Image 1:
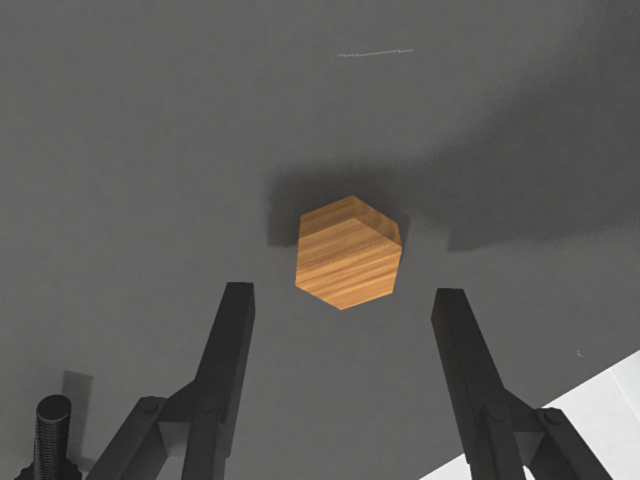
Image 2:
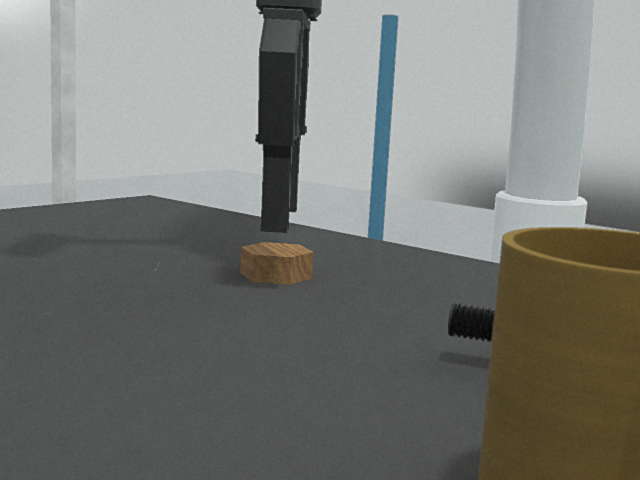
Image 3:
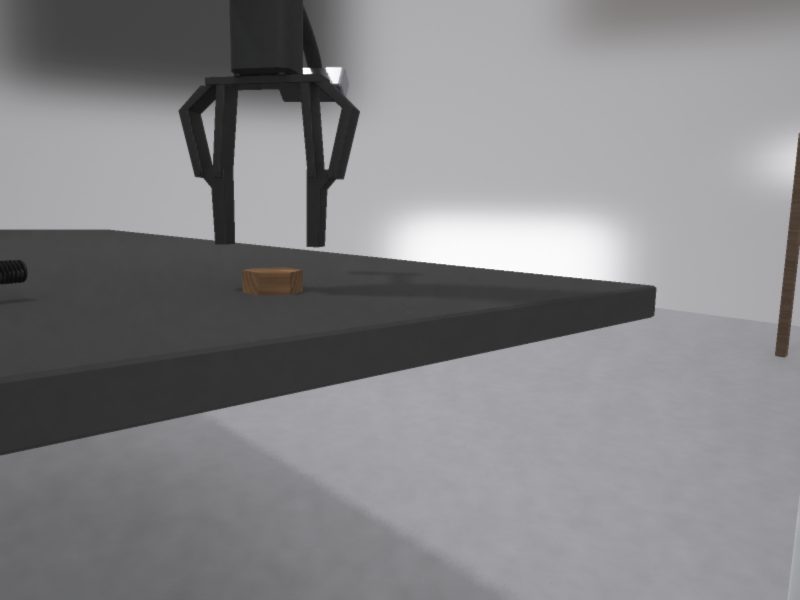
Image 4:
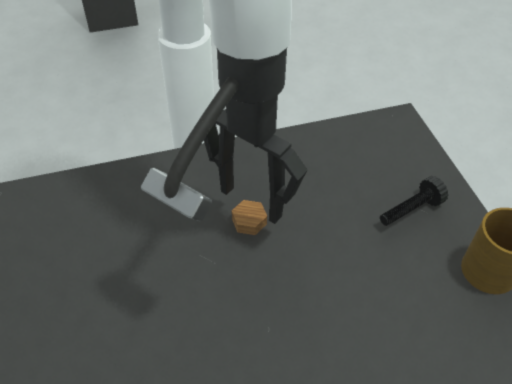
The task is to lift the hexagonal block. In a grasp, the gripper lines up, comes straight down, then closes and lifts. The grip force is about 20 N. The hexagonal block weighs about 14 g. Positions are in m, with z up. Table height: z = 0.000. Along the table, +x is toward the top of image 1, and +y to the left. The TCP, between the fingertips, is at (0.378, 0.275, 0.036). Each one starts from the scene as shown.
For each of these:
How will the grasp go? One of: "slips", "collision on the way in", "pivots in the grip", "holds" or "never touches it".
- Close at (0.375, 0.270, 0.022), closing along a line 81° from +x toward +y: never touches it
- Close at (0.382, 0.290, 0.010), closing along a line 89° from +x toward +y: collision on the way in
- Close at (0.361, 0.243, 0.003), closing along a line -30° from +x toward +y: never touches it
